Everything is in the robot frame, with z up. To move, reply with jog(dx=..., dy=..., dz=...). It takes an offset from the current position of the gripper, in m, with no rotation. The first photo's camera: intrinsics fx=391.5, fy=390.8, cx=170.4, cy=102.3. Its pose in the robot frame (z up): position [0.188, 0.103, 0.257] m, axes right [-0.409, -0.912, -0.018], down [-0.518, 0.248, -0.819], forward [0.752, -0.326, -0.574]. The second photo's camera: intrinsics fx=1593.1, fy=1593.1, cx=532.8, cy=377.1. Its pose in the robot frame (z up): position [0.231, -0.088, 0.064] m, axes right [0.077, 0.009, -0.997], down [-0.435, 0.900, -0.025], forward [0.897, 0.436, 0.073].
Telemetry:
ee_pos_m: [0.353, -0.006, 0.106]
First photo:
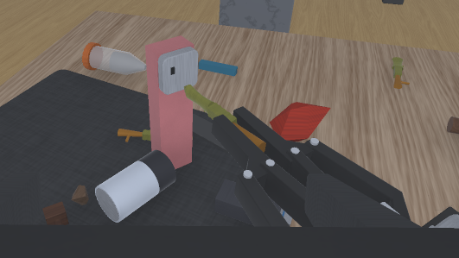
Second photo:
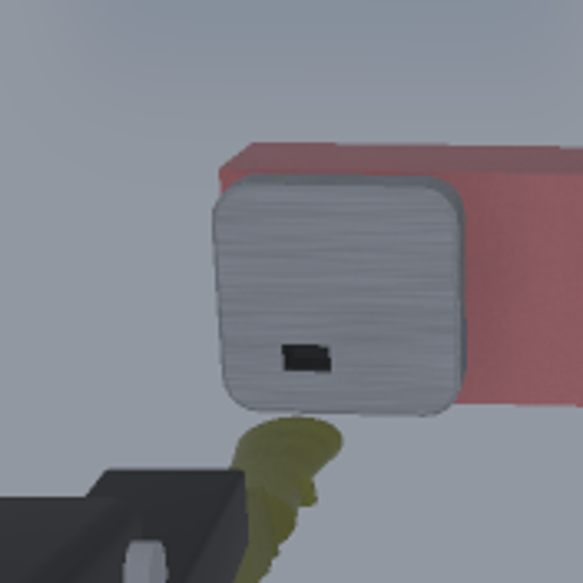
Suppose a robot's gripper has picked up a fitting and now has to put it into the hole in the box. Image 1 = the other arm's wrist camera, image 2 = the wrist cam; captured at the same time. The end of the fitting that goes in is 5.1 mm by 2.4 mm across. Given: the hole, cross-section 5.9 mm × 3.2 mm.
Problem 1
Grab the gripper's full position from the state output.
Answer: [0.353, -0.006, 0.106]
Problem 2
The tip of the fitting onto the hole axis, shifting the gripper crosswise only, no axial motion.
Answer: jog(dx=0.000, dy=-0.002, dz=0.003)
